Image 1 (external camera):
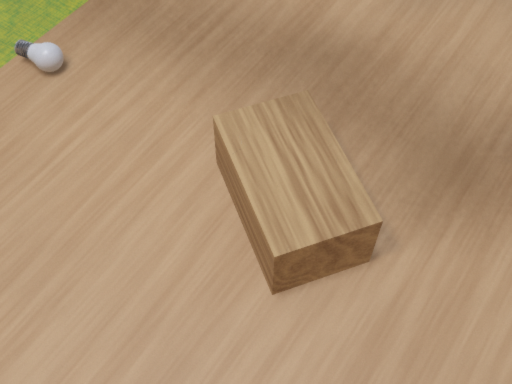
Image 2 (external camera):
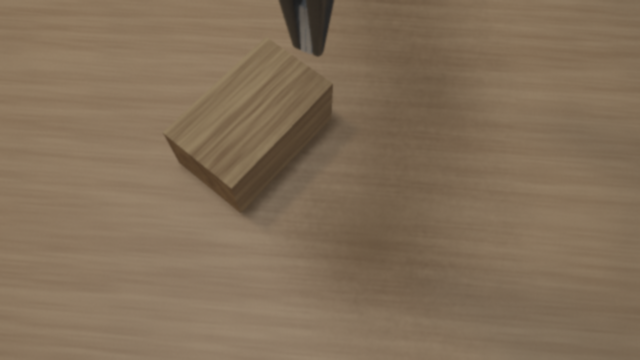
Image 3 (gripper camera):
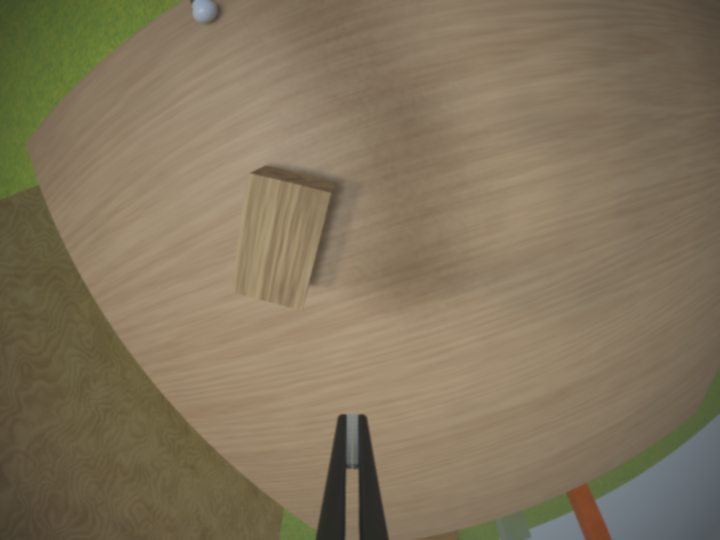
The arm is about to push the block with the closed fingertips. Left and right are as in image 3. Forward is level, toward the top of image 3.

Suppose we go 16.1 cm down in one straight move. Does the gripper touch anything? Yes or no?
No
